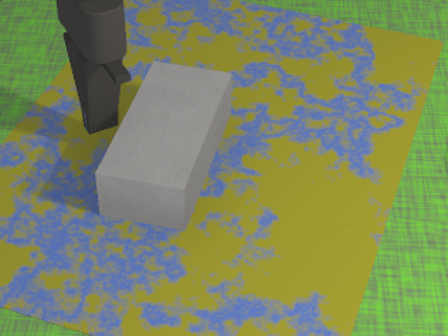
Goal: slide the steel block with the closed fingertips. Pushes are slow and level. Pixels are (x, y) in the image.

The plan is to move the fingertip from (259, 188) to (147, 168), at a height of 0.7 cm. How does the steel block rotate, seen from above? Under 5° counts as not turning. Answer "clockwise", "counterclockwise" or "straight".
clockwise
